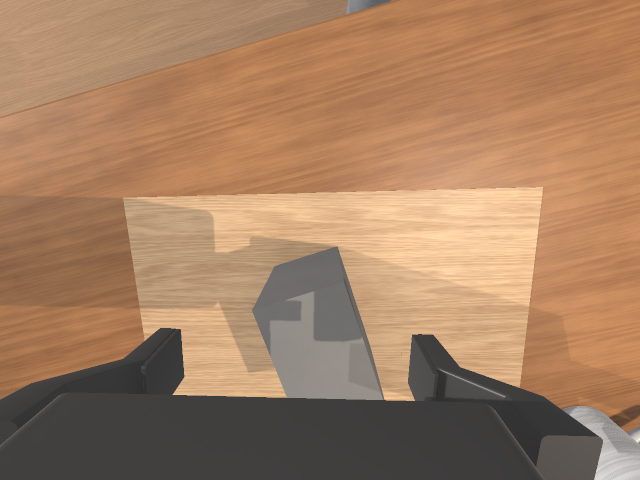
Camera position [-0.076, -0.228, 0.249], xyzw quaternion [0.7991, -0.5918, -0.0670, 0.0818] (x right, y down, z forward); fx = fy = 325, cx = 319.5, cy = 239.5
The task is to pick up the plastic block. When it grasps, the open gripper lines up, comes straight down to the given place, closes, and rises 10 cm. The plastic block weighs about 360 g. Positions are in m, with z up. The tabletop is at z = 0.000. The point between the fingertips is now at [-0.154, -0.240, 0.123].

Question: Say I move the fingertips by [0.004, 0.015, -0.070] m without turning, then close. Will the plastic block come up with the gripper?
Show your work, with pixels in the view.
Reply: Open fingertips: [208, 280] and [361, 284]
Their height above the table: 0.052 m
Way in: clear.
The fingers overlap it by 0.032 m from their tips.
They meet a corner or a slope.
That's too steep for friction to hold.
Answer: No.
